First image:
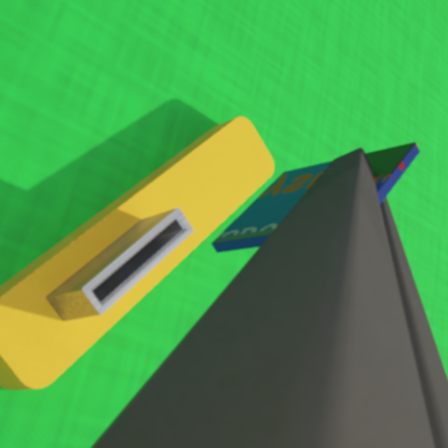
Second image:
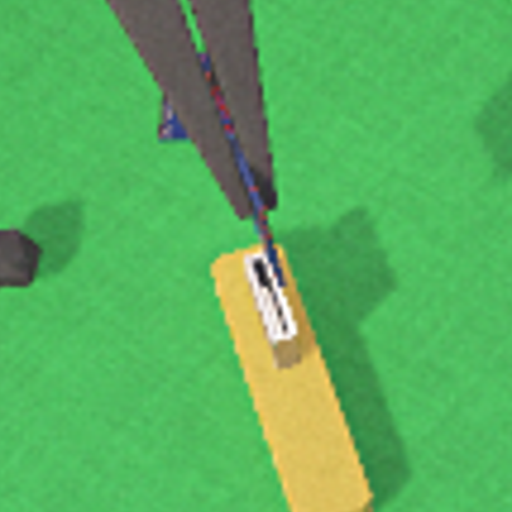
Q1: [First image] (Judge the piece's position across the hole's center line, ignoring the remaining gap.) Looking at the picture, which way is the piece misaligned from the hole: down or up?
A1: Up
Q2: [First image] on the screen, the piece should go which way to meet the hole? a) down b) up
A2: a
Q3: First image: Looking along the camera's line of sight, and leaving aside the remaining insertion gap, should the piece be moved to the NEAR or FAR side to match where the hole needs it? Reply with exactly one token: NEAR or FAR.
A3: NEAR
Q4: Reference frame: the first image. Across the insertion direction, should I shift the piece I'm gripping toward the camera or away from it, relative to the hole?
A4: I should shift it toward the camera.
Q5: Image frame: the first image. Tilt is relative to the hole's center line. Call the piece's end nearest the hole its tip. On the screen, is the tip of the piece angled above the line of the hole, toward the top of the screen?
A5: Yes
